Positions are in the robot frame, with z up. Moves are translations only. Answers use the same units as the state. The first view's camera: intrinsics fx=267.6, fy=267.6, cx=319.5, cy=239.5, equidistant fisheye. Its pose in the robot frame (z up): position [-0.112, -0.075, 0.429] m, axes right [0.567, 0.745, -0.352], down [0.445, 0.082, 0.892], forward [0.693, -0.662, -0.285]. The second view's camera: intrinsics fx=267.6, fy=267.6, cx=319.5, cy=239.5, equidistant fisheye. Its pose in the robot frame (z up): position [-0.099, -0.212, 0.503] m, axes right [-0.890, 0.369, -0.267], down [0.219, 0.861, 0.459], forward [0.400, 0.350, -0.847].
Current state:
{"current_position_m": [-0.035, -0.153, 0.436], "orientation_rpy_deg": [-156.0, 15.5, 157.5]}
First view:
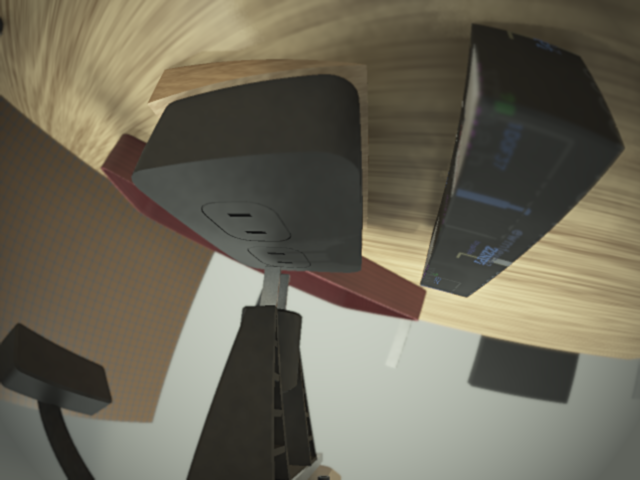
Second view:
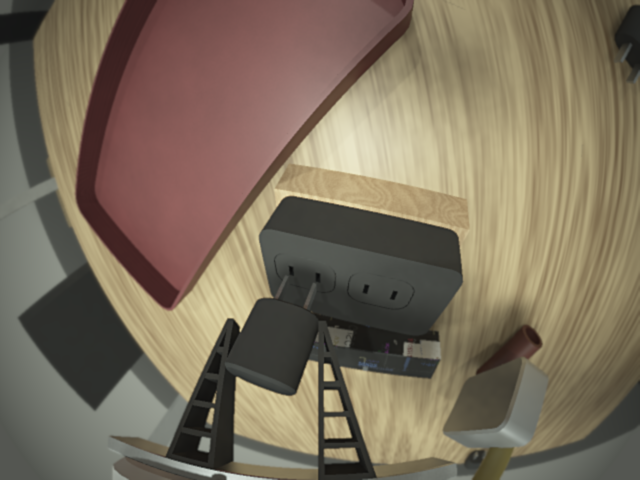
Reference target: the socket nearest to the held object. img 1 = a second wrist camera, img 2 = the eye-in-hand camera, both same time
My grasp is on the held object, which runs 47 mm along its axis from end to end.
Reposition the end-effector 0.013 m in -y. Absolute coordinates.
[-0.035, -0.166, 0.436]
